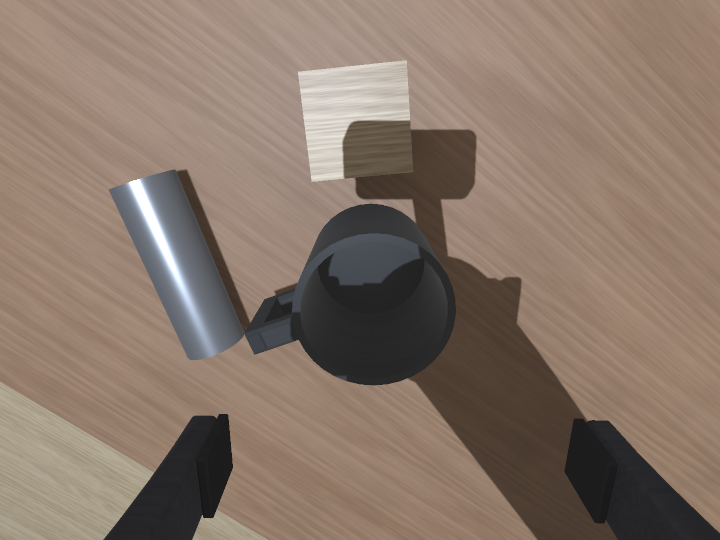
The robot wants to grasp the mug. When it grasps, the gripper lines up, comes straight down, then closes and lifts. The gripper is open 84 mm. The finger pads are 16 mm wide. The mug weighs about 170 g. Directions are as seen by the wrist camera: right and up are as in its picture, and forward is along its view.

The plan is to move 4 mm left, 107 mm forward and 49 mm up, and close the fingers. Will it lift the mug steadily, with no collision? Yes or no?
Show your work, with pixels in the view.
Open fingertips: [287, 256] and [458, 258]
Their height above the table: 46 mm
Way in: clear.
The fingers overlap it by 33 mm from their tips.
Width at the pads: 67 mm
Once gripped, the pads press on it about 10° from head-on.
Weight: about 170 g
Center of mass: [360, 284], 19 mm horizontally from the middle of where it's gripped
The pads can hold that.
Answer: Yes

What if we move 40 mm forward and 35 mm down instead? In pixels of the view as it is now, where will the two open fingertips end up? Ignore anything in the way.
[265, 497] and [512, 500]

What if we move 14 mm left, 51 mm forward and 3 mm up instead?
[233, 379] and [463, 382]
